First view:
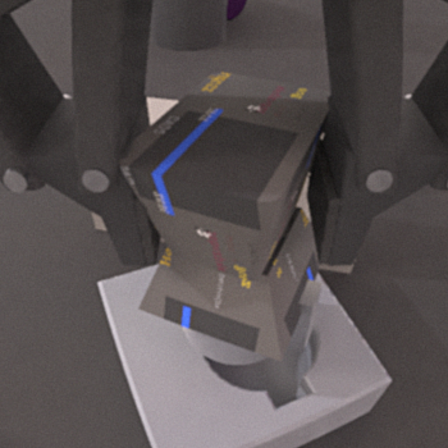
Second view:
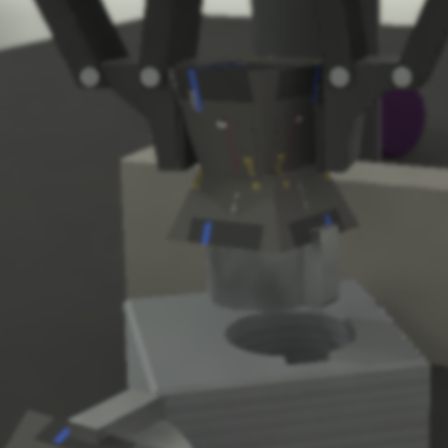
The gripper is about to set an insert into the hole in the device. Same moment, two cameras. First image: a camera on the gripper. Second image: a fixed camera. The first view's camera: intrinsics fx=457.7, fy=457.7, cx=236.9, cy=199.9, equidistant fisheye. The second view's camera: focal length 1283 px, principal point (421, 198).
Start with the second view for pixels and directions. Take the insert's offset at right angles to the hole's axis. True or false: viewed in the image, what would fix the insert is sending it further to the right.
True

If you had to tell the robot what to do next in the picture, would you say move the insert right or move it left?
I'd say move it right.

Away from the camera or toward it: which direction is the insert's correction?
Toward the camera.

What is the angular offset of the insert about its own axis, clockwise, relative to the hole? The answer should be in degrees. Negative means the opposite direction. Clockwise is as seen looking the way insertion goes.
-43

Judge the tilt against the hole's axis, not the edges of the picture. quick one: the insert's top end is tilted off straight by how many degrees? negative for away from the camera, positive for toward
-5°

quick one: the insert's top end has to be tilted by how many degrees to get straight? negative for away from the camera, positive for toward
+5°

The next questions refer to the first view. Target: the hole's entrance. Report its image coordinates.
(260, 337)

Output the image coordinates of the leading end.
(237, 320)

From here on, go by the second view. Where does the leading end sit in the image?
(266, 296)

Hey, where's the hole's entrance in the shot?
(292, 331)

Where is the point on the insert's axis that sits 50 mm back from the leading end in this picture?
(260, 105)

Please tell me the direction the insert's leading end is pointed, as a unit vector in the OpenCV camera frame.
[0.01, 0.98, 0.18]

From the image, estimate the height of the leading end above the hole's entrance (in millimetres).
9.2 mm

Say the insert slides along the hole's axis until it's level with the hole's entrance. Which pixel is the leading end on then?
(267, 330)

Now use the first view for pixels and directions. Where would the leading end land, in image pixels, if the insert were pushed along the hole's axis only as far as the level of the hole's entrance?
(236, 336)

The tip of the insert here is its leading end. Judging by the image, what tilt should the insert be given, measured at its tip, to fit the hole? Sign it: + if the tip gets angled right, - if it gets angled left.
-2°

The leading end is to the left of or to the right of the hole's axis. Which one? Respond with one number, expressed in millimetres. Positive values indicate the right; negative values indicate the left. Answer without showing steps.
-6.7
